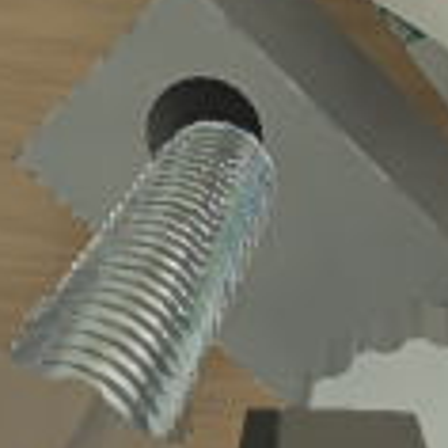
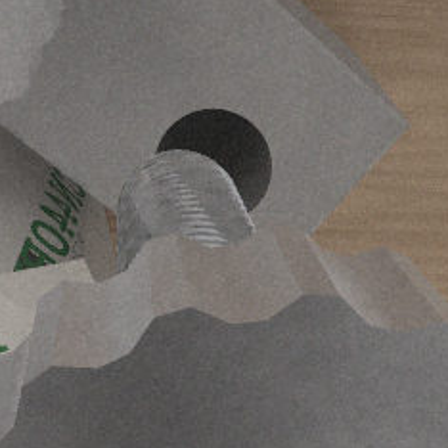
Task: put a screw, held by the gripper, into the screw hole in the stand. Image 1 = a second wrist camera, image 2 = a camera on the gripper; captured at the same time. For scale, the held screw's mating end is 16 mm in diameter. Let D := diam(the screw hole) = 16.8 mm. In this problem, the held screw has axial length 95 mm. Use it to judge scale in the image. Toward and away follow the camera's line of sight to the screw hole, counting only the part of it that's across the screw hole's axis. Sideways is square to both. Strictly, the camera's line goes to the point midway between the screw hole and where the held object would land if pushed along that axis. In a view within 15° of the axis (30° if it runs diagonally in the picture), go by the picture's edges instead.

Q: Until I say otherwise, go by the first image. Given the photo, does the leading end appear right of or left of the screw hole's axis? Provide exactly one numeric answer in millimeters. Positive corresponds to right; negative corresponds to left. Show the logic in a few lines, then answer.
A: Leading end at (217, 178), screw hole at (204, 136)
Gap along the axis ≈ 19.5 mm
Pushed straight in, it lands at (238, 139)
Its miss has a component of 31.4 px right
Scale that way ≈ 7.17 px/mm
Offset = 31.4 / 7.17 = 4.4 mm
So: +4.4

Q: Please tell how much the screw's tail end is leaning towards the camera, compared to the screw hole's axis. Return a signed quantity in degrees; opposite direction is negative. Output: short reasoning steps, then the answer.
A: Leading end at (217, 178)
50 mm back along its center line: (107, 364)
If it were straight, that would be at (134, 335)
The difference has a component of 39.4 px farther from the camera
At about 9.7 px/mm, that's 39.4 / 9.7 = 4.1 mm
Its tail end leans asin(4.1 / 50) = 5° that way, so its leading end points closer to the camera
So: -5

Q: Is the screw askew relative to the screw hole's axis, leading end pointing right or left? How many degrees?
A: 1 deg right

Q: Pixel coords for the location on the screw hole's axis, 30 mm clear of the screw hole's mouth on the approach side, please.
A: (163, 200)

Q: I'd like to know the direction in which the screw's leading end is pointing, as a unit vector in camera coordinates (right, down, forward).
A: [0.13, -0.48, 0.87]

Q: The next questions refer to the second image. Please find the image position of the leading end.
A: (179, 210)

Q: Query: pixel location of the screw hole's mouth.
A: (213, 168)

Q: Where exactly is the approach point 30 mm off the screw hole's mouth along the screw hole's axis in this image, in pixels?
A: (221, 236)

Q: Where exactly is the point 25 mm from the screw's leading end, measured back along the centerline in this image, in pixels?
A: (191, 266)

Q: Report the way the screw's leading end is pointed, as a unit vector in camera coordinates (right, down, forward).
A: [-0.14, -0.40, 0.91]

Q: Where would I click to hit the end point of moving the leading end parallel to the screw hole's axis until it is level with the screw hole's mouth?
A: (178, 168)

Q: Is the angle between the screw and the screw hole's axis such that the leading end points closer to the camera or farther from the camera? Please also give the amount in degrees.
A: 4 deg farther

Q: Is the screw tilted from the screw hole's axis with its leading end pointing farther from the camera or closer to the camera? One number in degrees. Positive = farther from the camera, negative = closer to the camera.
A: +4
